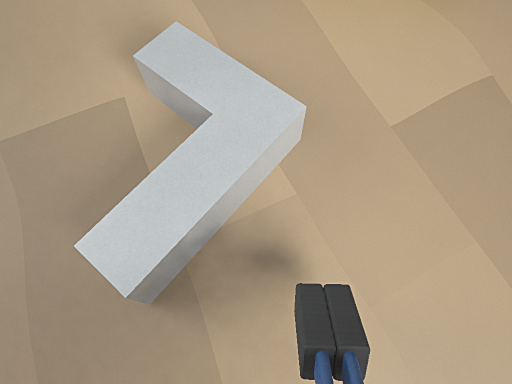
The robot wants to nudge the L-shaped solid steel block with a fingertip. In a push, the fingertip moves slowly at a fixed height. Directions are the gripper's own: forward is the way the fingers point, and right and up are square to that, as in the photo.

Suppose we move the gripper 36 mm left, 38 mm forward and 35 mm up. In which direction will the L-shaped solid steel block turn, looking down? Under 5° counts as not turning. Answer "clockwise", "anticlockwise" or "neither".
neither
